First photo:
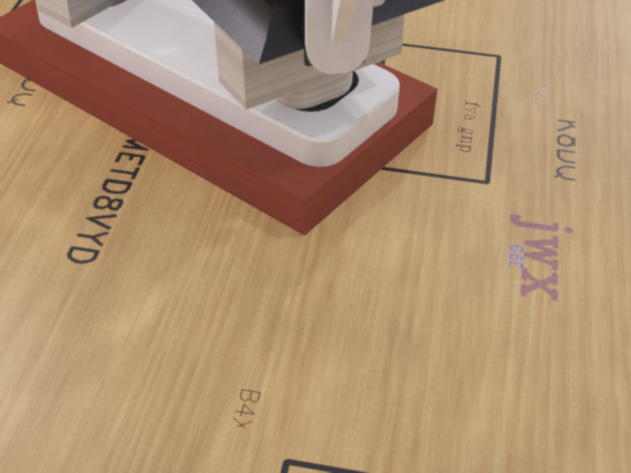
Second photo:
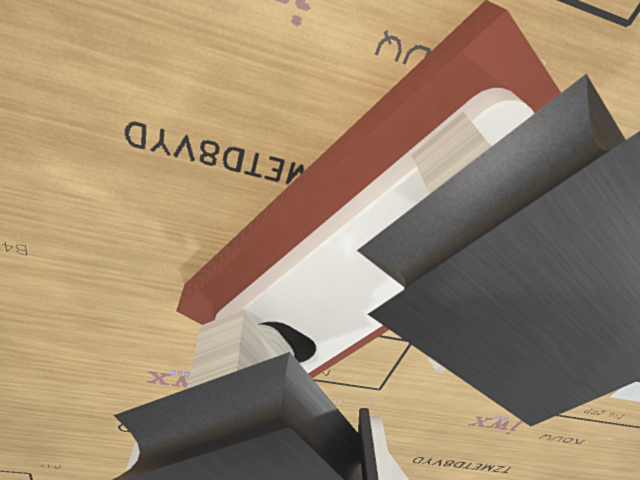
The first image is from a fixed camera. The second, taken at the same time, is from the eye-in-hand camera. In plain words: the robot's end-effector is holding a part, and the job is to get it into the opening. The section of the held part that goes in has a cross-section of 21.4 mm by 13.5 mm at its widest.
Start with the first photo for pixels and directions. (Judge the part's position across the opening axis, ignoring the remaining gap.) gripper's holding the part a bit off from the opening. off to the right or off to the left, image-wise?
to the left

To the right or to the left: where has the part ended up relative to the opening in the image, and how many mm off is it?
To the left, 2 mm

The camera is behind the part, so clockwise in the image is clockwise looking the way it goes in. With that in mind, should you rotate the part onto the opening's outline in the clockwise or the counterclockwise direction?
Rotate it in the counterclockwise direction.

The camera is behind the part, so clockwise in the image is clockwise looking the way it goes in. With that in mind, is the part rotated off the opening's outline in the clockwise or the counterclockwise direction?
It's rotated off in the clockwise direction.

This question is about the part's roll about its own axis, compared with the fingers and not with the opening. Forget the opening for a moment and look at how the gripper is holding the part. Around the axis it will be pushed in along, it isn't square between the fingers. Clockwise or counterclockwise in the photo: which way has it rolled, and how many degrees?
counterclockwise, 24.1 degrees

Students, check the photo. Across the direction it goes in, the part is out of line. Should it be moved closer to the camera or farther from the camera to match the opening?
Farther

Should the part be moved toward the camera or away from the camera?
away from the camera
